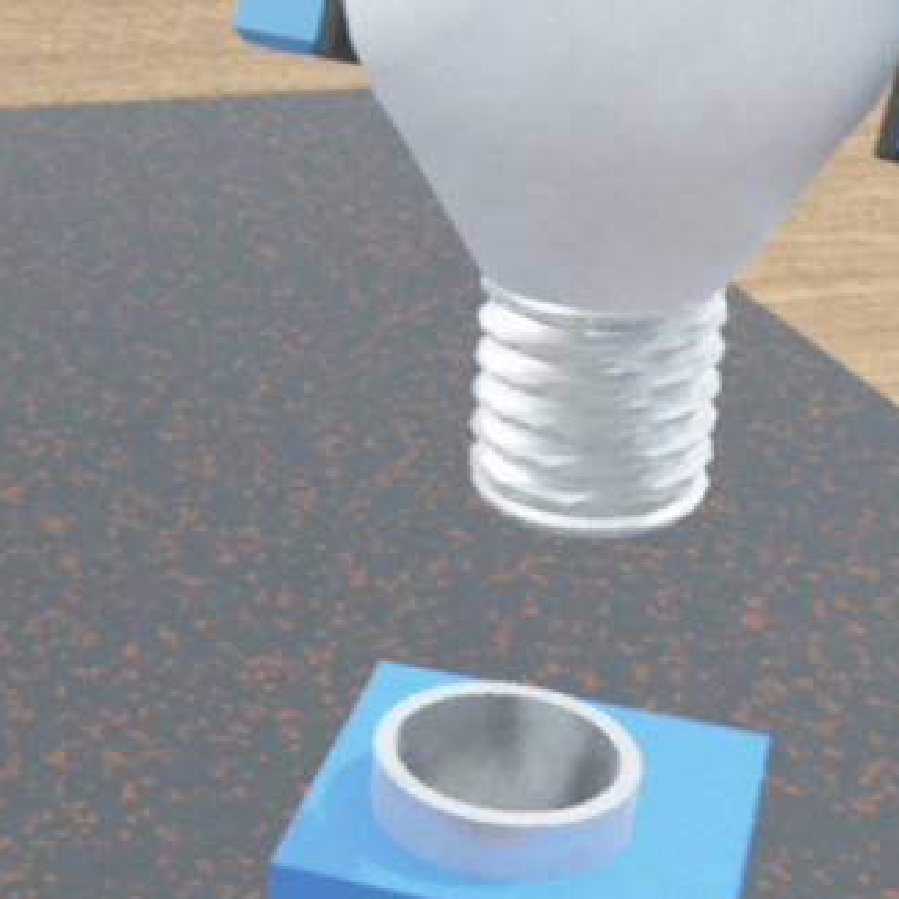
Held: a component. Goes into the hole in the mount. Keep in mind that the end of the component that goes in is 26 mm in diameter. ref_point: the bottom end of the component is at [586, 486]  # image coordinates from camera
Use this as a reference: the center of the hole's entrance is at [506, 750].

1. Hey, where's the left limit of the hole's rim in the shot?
[394, 735]

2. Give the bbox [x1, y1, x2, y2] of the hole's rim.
[394, 692, 621, 813]

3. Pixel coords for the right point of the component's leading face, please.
[695, 494]

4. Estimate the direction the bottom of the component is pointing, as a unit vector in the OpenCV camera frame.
[0.05, 0.85, 0.52]

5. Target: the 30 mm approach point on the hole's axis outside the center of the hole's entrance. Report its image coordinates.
[533, 529]

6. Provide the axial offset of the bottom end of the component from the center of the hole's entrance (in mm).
37.1

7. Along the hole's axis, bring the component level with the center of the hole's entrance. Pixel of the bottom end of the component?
[549, 766]

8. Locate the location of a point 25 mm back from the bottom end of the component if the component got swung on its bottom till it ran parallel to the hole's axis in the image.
[614, 271]

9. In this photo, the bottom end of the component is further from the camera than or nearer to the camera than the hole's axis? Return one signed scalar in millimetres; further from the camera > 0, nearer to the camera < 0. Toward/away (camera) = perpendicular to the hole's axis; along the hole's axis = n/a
-2.5

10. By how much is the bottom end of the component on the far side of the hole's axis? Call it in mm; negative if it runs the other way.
-2.5

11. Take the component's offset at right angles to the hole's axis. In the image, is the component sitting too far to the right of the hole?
Yes

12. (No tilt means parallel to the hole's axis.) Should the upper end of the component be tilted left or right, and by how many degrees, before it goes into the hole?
Right, 2 degrees

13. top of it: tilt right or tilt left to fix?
right

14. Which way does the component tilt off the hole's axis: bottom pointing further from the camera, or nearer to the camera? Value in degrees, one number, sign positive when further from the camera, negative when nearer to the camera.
2

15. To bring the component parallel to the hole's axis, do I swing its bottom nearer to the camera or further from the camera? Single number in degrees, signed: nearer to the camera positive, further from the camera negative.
2
